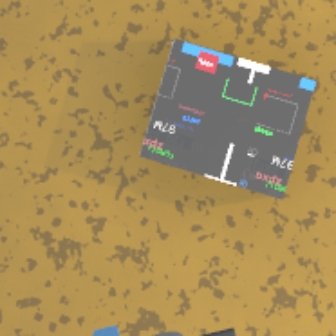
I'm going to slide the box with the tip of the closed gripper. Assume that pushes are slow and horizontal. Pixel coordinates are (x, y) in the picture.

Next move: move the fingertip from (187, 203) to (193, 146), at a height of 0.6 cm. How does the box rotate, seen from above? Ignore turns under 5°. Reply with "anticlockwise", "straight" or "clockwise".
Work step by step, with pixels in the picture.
In the picture, it goes mostly up.
The center of mass is at (226, 118).
The push's line passes left of the center of mass.
Pushing up, left of the center of mass, turns it clockwise.
Answer: clockwise
